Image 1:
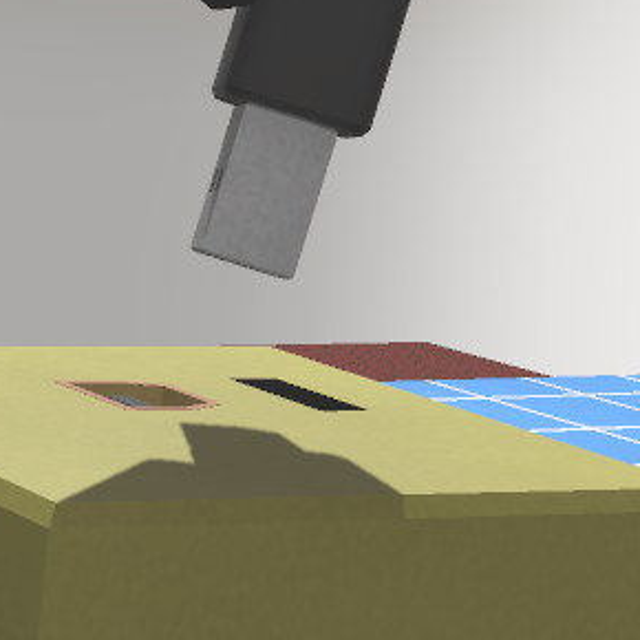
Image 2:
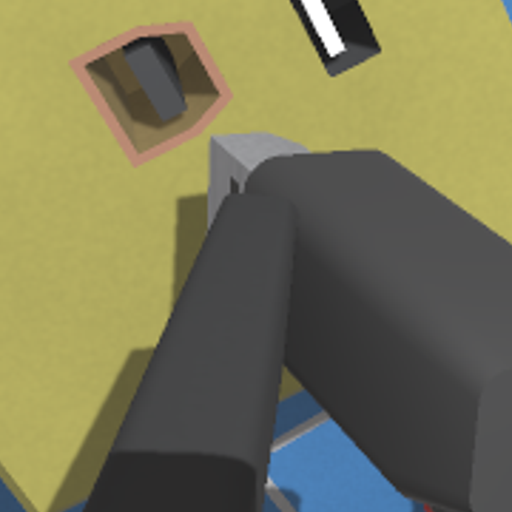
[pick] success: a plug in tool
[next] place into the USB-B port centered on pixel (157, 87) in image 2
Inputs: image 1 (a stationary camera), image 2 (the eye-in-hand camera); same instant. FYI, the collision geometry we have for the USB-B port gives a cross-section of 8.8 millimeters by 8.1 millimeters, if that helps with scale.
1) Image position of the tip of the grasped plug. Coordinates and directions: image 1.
(241, 265)

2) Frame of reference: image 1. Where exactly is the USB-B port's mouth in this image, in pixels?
(142, 395)

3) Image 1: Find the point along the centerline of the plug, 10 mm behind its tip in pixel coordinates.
(279, 141)

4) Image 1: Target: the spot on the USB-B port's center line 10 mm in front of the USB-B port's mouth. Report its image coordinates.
(154, 269)

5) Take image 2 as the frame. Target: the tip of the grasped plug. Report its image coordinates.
(253, 182)

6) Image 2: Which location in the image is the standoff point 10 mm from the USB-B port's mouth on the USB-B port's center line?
(169, 141)

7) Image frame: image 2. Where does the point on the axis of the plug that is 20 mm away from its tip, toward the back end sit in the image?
(363, 281)

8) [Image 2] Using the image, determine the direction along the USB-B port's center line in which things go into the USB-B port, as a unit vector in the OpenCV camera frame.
[-0.23, -0.48, 0.85]

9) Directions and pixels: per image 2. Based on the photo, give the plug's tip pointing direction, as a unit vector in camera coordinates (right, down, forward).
[-0.44, -0.36, 0.82]

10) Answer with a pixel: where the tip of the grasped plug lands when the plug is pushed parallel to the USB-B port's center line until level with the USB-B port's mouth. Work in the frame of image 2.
(233, 120)

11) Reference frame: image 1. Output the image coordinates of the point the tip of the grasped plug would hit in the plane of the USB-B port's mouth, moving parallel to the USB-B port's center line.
(227, 410)

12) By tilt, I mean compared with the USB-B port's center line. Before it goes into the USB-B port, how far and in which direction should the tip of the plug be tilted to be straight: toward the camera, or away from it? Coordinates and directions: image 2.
3° toward the camera

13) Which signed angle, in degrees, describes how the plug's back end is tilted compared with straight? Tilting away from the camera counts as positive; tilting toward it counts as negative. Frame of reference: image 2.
-3°

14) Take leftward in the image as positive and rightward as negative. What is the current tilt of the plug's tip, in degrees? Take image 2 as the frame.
14°

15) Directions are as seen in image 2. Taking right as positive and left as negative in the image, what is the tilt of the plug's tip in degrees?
-14°

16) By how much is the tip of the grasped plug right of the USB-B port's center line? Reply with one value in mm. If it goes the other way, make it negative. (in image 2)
5.2

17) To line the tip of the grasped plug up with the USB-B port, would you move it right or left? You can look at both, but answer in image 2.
left

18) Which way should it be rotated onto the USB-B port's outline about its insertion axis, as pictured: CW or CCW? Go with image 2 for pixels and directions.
CCW

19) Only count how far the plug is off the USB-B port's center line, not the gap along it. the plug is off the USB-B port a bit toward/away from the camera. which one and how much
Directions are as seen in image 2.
away, 4.4 mm

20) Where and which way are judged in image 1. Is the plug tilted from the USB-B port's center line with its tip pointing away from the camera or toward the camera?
toward

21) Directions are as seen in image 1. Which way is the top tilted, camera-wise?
Away from the camera.

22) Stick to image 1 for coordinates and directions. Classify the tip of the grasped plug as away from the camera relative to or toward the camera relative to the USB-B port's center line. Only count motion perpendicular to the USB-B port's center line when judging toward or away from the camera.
toward
